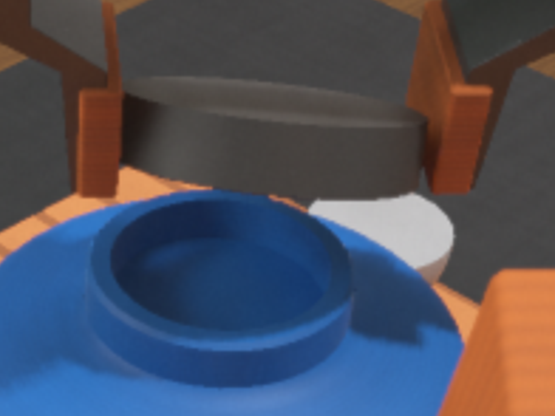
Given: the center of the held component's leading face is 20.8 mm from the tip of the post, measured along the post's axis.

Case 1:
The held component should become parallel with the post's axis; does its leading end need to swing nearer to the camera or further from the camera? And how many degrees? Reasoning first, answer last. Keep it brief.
If it were straight, the held component would be seen about 57° from end-on
It's seen about 81° from end-on
Its rear end leans 81 - 57 = 24° further from the camera, so its leading end points nearer to the camera
=> Further, 24°

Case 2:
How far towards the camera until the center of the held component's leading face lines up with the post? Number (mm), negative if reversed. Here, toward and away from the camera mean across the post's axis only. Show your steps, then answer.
Leading end at [264, 169], post at [220, 261]
Gap along the axis ≈ 20.8 mm
Pushed straight on, it lands at [253, 268]
Its miss has a component of 3.4 px nearer to the camera
Scale that way ≈ 3.26 px/mm
Offset = 3.4 / 3.26 = 1.0 mm
=> -1.0

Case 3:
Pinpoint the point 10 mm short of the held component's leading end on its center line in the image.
[271, 110]

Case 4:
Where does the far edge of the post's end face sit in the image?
[228, 189]

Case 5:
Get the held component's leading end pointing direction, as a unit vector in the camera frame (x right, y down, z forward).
[-0.09, 0.94, 0.34]

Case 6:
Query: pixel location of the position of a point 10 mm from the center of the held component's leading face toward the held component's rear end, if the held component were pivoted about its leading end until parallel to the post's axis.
[269, 118]
